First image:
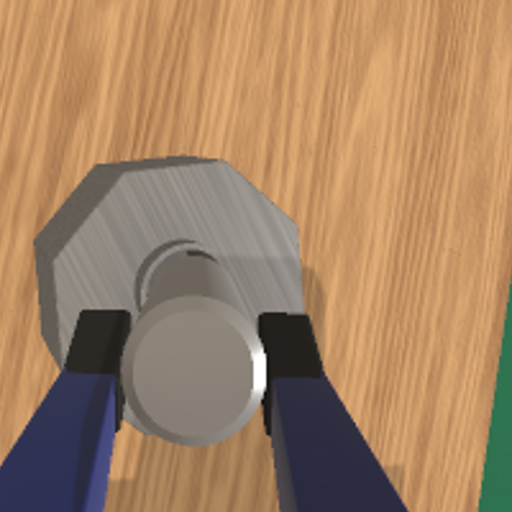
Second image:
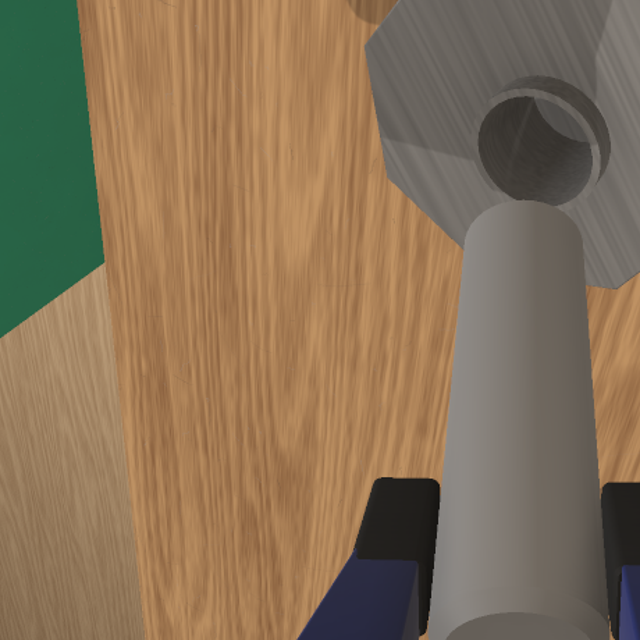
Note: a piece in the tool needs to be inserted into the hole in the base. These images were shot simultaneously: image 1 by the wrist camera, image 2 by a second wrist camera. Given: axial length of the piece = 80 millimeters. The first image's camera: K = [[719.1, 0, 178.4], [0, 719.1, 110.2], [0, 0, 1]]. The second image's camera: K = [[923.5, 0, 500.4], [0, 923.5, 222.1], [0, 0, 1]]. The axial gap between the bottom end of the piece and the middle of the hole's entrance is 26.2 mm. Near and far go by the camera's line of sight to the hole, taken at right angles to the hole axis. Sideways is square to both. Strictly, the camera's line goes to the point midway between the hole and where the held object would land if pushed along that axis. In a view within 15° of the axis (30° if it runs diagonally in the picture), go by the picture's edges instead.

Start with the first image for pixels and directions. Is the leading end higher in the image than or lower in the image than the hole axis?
higher
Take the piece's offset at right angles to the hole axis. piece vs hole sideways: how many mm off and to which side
7.7 mm, left
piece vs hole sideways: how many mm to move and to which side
7.7 mm, right
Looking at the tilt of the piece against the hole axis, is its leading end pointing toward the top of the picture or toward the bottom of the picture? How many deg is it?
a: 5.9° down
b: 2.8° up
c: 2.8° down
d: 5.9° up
a
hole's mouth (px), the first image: (188, 292)
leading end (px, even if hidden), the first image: (194, 298)
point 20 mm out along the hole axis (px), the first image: (213, 308)
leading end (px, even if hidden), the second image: (523, 241)
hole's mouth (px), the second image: (534, 153)
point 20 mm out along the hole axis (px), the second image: (497, 197)
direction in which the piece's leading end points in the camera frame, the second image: [0.03, -0.60, 0.80]
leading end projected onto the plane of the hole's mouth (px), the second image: (568, 179)
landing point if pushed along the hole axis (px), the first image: (163, 278)
